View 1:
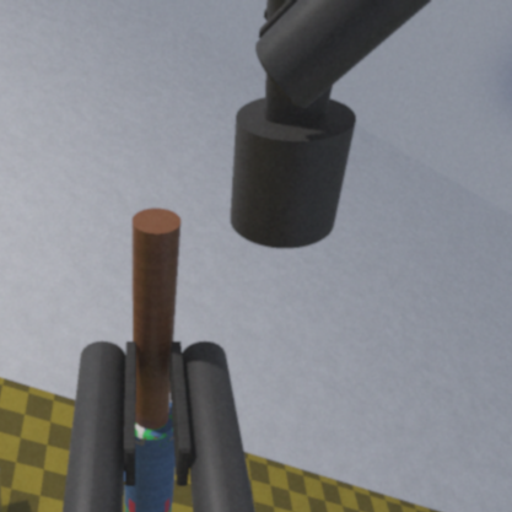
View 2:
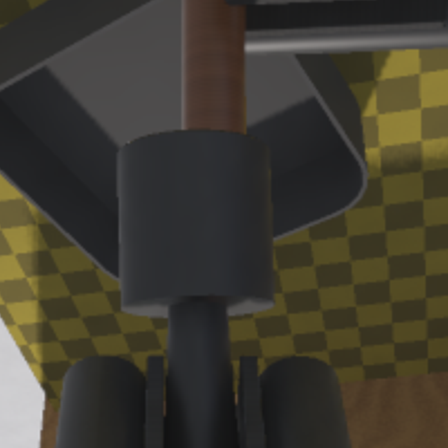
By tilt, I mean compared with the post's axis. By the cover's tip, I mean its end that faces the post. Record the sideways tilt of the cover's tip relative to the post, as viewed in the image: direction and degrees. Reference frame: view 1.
Right, 4°
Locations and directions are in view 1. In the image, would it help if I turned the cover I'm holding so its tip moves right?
No
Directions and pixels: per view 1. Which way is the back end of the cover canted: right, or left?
It's canted left.
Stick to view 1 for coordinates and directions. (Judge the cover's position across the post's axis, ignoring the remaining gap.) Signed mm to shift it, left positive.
21.5 mm
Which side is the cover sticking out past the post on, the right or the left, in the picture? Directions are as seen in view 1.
right
